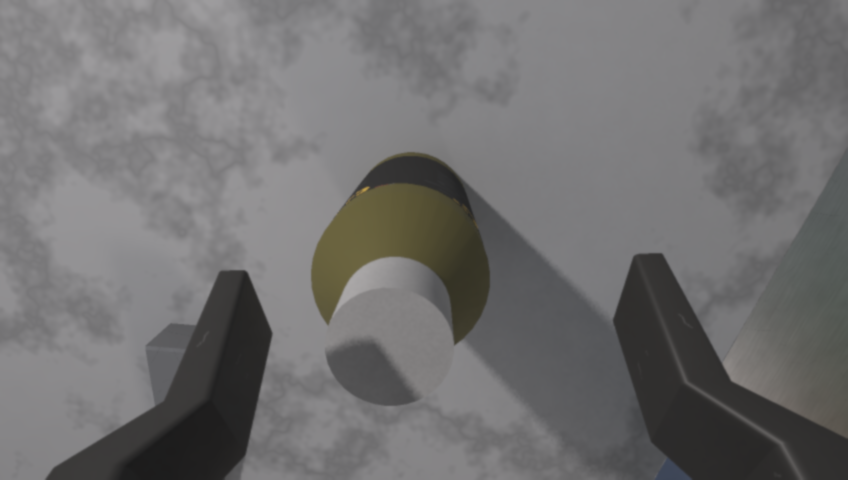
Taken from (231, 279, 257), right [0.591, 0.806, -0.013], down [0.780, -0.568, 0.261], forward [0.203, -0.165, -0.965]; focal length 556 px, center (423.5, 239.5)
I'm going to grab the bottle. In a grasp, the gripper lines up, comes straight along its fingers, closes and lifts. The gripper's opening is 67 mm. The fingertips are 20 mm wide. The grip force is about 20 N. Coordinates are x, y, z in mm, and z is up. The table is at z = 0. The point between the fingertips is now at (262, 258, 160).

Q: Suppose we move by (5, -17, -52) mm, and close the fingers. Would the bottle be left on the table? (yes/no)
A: no
